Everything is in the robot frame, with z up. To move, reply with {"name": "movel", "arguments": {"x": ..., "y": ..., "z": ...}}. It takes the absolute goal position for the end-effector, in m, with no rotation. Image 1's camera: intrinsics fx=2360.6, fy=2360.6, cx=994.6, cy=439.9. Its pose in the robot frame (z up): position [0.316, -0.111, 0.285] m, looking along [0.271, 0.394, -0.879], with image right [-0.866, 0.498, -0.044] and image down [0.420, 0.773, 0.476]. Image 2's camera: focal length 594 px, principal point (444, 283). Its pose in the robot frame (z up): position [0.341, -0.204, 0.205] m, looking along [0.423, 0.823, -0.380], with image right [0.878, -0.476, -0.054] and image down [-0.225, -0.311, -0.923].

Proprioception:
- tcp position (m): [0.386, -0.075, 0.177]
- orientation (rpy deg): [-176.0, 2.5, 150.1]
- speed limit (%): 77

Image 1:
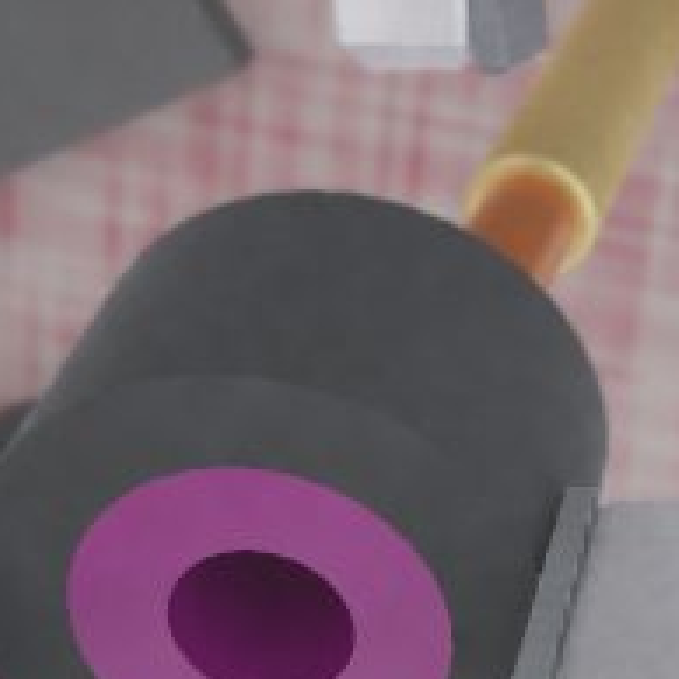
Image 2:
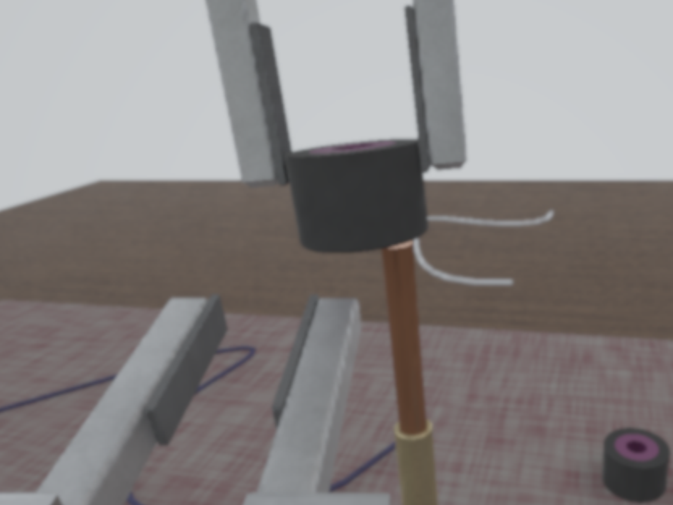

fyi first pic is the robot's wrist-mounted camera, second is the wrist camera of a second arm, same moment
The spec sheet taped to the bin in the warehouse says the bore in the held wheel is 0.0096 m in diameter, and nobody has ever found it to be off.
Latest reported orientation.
[-176.0, 2.5, 150.1]
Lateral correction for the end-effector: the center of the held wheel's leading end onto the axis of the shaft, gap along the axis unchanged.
{"name": "movel", "arguments": {"x": 0.398, "y": -0.064, "z": 0.177}}
